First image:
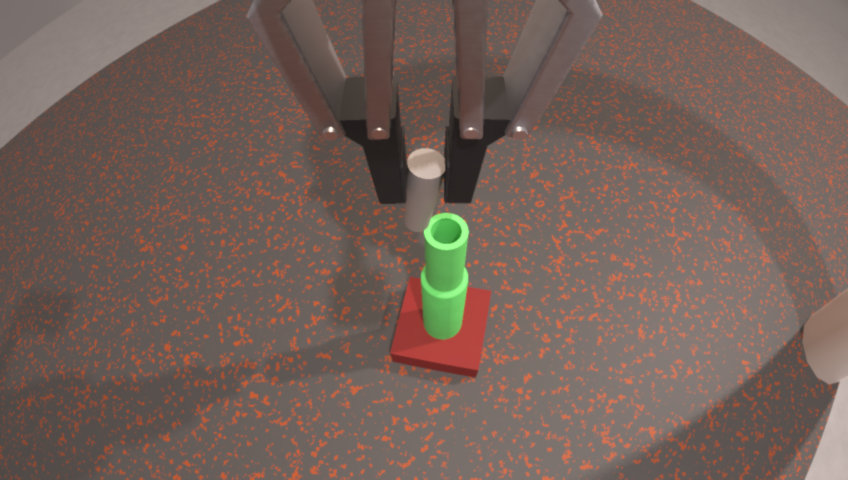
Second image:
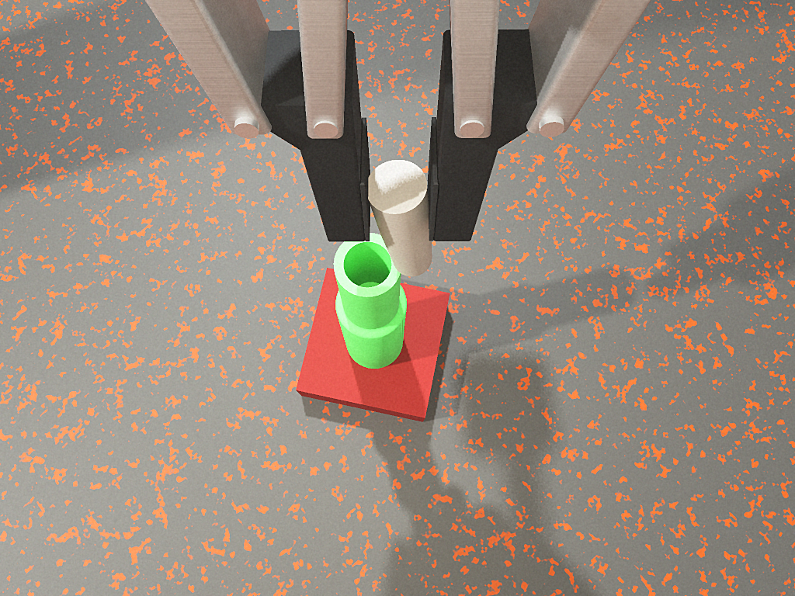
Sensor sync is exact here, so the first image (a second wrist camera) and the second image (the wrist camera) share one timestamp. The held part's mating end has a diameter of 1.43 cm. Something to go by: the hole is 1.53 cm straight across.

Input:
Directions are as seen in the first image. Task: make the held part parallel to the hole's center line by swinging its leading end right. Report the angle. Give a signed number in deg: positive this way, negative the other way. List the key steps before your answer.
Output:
Leading end at [416, 221]
30 mm back along its center line: [423, 184]
If it were straight, that would be at [414, 179]
The difference has a component of 9.0 px right
At about 2.42 px/mm, that's 9.0 / 2.42 = 3.7 mm
Its top leans asin(3.7 / 30) = 7° that way, so its leading end points left
Answer: 7
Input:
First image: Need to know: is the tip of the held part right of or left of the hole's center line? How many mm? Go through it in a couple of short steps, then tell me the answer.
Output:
Leading end at [416, 221], hole at [446, 230]
Gap along the axis ≈ 7.7 mm
Pushed straight in, it lands at [417, 230]
Its miss has a component of 28.8 px left
Scale that way ≈ 2.06 px/mm
Offset = 28.8 / 2.06 = 14.0 mm
Answer: 14.0 mm left
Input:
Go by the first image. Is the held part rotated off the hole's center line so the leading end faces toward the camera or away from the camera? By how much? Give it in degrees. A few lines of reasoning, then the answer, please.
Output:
If it were straight, the held part would be seen about 36° from end-on
It's seen about 31° from end-on
Its top leans 36 - 31 = 5° toward the camera, so its leading end points away from the camera
Answer: 5 degrees away
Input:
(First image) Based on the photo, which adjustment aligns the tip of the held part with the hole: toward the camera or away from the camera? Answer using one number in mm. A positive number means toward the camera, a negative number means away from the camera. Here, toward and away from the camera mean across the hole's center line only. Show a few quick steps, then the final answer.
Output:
The first image: leading end at [416, 221], hole at [446, 230]
The second image: leading end at [412, 258], hole at [367, 264]
Let g be the gap along the axis, d the offset away from the first image's camera, and s the offset to the right in the first image
s ≈ -14.0 mm
In the first image it looks 4.2 mm out along the axis: 0.56 g + 0.83 d + 0.05 s = 4.2
In the second image it looks 0.6 mm out along the axis: 0.32 g - 0.94 d + 0.09 s = 0.6
Solving: g = 7.8 mm, d = 0.7 mm
Answer: 0.7
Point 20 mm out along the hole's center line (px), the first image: [447, 205]
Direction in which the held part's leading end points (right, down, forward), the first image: [-0.10, 0.47, 0.88]
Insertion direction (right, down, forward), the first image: [0.02, 0.54, 0.84]
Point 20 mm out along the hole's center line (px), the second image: [365, 242]
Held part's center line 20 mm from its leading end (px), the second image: [405, 229]
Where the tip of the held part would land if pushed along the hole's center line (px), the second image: [411, 266]
